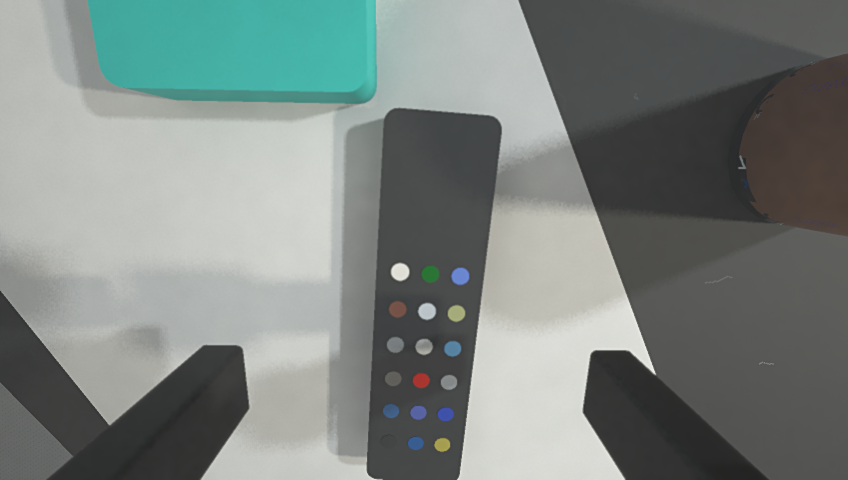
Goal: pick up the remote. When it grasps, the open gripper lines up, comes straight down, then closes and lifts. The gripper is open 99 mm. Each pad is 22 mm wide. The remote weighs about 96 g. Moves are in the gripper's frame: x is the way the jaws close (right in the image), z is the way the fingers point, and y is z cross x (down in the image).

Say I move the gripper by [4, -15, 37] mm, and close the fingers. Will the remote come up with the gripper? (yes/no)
no

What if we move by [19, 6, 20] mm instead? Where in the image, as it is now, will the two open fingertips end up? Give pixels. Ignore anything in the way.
[333, 357] and [608, 360]
